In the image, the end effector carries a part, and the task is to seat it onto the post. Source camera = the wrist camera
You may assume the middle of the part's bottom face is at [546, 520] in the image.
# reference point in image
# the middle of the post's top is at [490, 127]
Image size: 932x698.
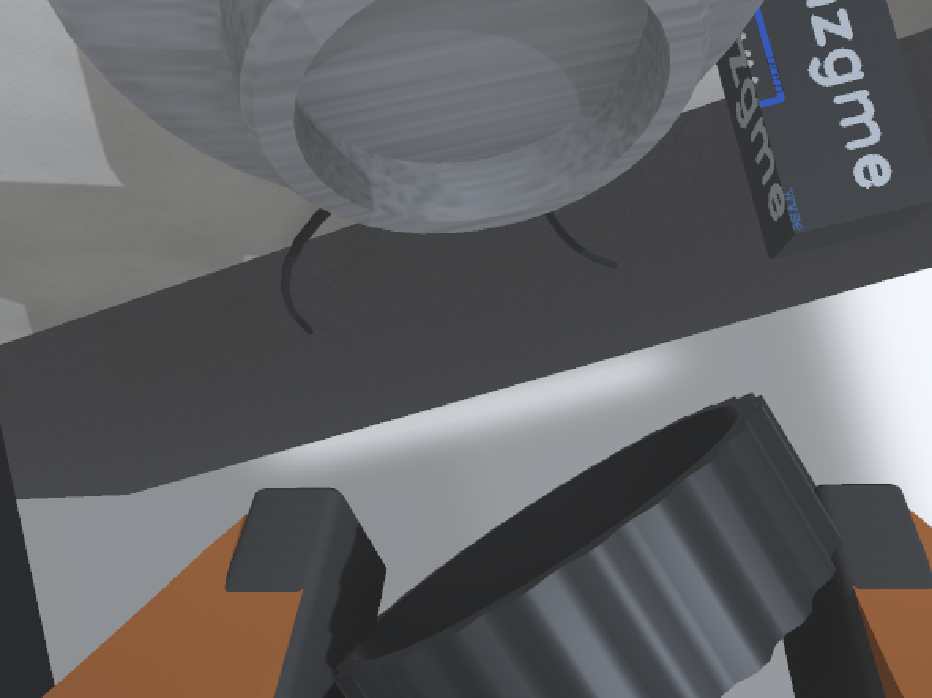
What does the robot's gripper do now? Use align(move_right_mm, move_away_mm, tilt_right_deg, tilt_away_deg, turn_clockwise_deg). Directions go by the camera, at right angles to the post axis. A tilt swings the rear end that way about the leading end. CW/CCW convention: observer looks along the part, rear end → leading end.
align(4.8, -6.9, -18, -7, 0)
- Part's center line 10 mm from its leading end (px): [590, 589]
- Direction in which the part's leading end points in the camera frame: [-0.53, -0.84, -0.08]
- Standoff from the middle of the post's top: 44.2 mm
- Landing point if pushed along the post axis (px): [459, 170]
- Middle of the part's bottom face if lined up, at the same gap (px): [587, 511]
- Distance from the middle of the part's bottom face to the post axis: 8.4 mm
